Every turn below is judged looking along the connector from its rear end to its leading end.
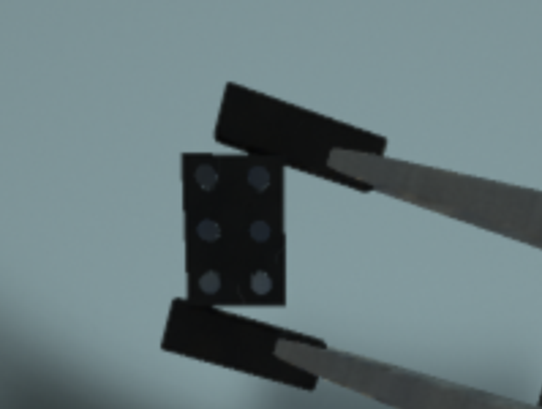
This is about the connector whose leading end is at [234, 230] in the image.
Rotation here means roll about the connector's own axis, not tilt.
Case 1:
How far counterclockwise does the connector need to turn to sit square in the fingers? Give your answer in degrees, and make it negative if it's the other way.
17
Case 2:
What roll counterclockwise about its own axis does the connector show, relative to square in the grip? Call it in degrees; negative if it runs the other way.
-17
